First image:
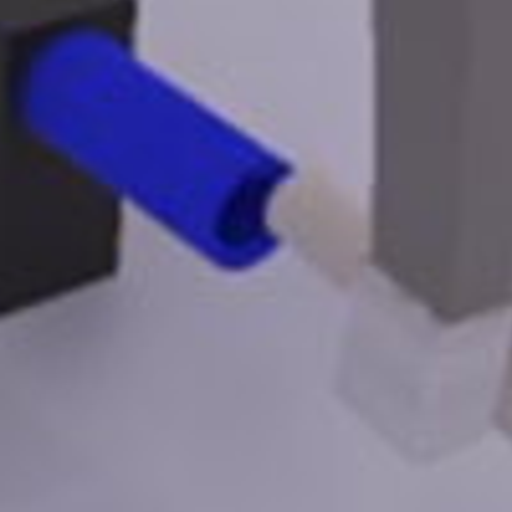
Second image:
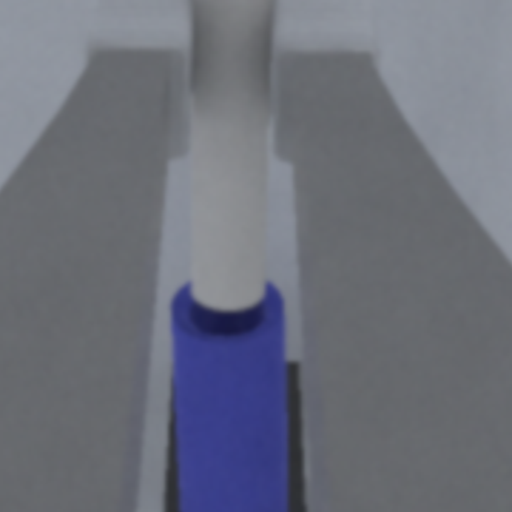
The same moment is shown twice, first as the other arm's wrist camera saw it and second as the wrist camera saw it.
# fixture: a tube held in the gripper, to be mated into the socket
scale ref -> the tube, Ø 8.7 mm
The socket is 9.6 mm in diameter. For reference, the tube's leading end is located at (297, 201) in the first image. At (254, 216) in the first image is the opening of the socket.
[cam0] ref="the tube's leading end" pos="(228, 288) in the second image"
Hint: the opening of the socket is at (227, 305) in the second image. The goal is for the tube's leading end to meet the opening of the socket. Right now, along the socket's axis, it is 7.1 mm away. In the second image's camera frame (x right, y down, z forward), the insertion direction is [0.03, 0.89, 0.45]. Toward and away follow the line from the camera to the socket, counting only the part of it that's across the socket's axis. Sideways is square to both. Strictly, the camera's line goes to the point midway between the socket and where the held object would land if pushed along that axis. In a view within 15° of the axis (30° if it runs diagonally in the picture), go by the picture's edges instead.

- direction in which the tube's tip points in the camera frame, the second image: [-0.01, 0.92, 0.38]

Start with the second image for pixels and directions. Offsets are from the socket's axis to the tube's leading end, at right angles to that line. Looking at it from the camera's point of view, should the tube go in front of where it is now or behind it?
behind

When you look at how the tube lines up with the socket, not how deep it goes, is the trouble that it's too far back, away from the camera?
No
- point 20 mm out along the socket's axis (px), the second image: (222, 169)
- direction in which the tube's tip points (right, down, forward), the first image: [-0.63, -0.50, 0.60]

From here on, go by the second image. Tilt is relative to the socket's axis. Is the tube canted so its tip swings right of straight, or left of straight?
Left

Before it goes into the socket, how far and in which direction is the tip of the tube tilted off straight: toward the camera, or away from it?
4° toward the camera
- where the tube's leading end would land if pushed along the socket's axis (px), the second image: (229, 336)
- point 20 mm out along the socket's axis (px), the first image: (373, 301)
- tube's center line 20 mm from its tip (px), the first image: (414, 301)
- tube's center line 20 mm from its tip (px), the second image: (230, 138)
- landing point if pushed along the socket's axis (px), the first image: (256, 172)
